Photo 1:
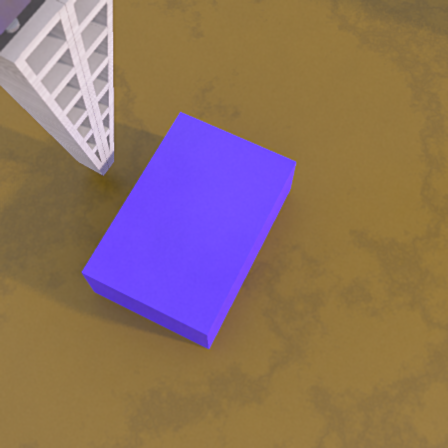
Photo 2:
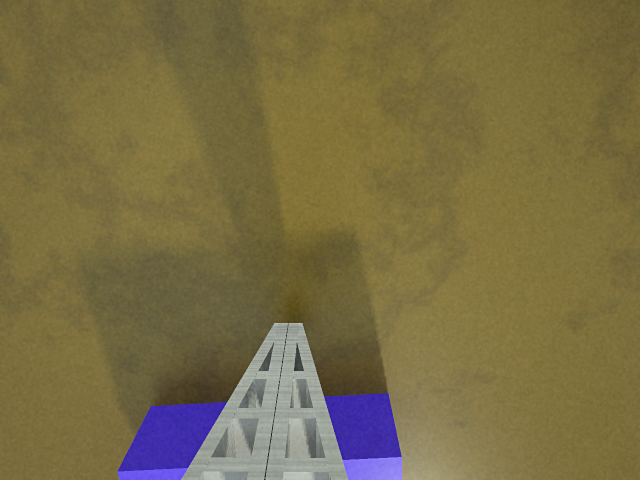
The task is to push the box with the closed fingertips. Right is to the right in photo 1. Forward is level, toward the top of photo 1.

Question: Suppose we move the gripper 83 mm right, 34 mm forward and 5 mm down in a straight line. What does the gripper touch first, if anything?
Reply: The box
